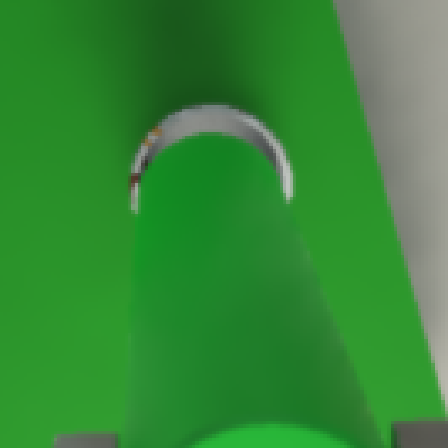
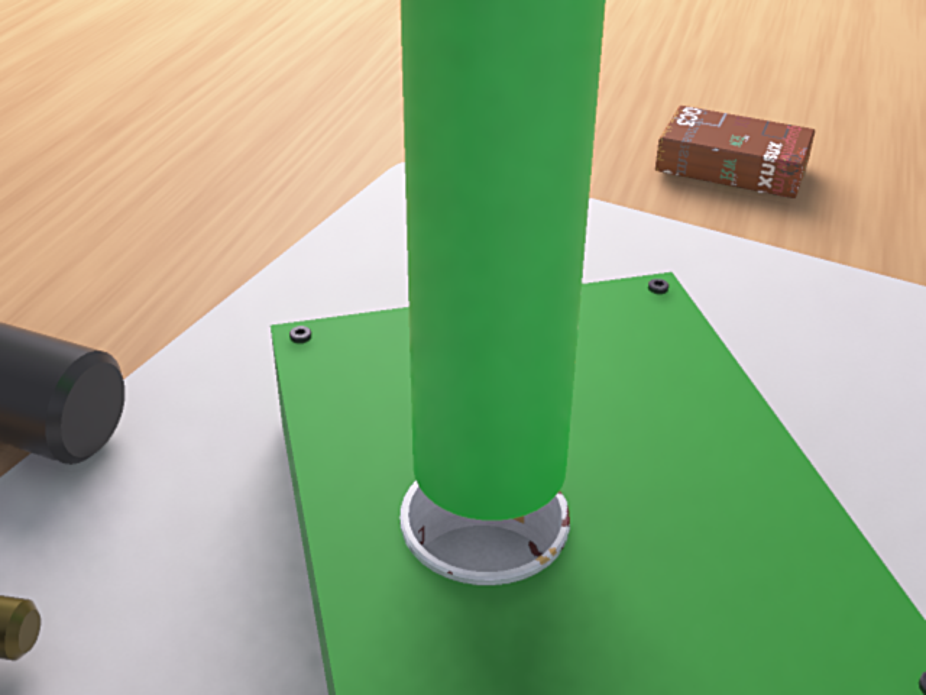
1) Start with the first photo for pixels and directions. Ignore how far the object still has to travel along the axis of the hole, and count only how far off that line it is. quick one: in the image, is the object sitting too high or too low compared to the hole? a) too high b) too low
b
